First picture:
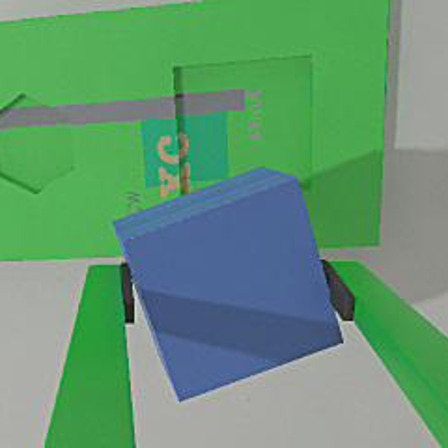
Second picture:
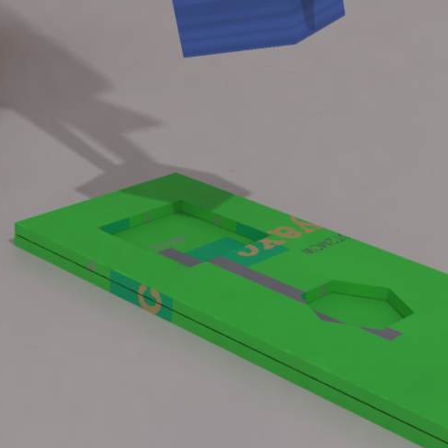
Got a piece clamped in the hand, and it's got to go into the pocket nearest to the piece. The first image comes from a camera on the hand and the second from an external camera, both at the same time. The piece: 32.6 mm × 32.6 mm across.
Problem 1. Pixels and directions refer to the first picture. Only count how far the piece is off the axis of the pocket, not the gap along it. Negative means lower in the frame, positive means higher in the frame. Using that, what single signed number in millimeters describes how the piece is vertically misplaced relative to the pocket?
-19 mm
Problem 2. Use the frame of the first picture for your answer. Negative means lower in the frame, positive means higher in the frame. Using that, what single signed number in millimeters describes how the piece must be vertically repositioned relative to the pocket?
+19 mm
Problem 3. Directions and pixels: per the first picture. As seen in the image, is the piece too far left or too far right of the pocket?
Too far left
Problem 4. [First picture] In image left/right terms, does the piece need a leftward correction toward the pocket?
No
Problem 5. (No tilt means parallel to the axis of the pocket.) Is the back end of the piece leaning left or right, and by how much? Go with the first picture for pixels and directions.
Right, 13°
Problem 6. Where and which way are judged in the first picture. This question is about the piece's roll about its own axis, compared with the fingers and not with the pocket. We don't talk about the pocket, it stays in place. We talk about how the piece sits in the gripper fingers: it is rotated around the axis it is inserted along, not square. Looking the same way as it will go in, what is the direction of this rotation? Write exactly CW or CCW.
CCW
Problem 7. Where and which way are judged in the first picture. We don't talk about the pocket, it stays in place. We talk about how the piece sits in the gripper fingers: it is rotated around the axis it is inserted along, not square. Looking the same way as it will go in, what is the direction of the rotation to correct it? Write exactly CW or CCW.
CW
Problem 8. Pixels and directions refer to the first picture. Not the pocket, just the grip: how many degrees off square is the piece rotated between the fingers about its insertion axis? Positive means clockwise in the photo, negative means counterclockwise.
-19°
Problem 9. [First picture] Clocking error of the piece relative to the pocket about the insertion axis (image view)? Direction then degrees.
CCW 14 deg
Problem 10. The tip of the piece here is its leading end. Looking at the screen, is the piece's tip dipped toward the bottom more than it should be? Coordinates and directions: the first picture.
Yes
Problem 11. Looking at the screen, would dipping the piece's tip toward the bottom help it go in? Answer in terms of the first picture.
No
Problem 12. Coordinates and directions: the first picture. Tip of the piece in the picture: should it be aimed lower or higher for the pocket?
higher
